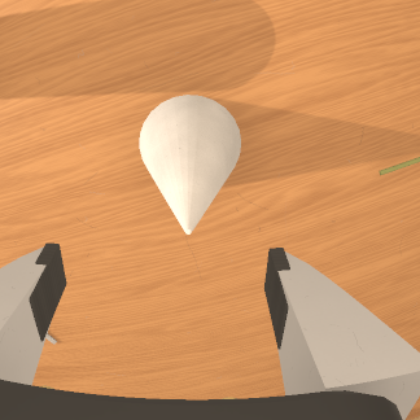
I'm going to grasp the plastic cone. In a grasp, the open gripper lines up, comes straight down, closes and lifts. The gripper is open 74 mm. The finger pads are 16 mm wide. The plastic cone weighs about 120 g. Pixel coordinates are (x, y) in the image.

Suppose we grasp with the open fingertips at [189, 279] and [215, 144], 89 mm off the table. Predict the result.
It's held firmly, and lifts cleanly.
